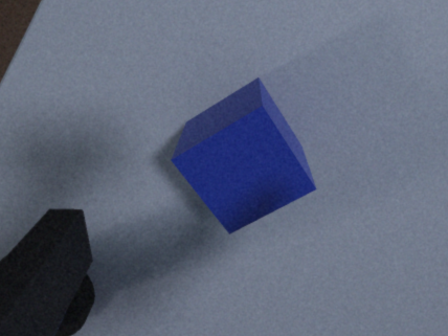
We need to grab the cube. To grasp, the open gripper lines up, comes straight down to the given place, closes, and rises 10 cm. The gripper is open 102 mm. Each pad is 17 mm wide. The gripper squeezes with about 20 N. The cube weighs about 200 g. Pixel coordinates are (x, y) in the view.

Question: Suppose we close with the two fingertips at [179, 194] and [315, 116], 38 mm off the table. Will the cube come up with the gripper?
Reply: Yes
